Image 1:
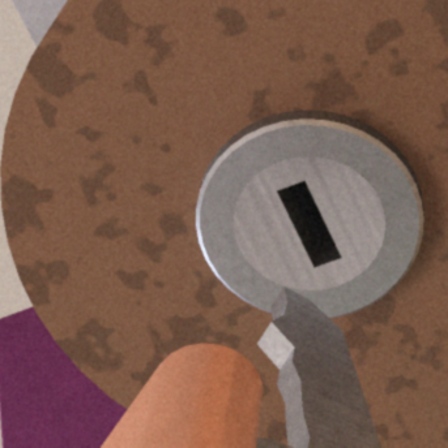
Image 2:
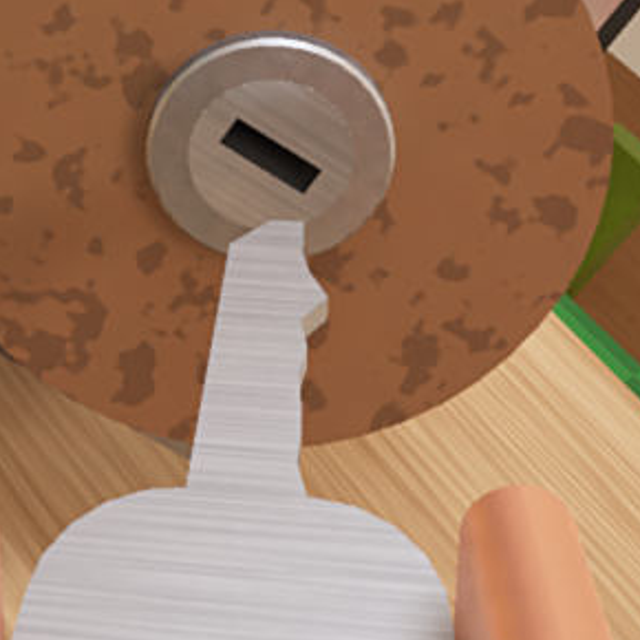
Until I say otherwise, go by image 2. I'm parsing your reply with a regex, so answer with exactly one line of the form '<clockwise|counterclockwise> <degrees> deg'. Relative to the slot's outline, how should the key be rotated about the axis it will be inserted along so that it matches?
clockwise 34 deg

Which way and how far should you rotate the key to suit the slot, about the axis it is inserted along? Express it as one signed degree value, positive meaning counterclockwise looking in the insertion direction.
-34°

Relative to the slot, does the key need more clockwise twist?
Yes.

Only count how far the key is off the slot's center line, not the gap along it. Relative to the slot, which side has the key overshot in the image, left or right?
Right

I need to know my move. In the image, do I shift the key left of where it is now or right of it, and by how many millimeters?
Left of it, 1.0 mm

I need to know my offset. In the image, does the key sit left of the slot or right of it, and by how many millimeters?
Right of it, 1.0 mm

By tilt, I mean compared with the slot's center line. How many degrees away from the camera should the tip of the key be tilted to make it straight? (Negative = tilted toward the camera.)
10°

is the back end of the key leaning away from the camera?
yes

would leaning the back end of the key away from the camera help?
no

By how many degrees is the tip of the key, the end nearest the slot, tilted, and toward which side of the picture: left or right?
7° to the right

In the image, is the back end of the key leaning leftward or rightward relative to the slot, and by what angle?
Leftward, 7°
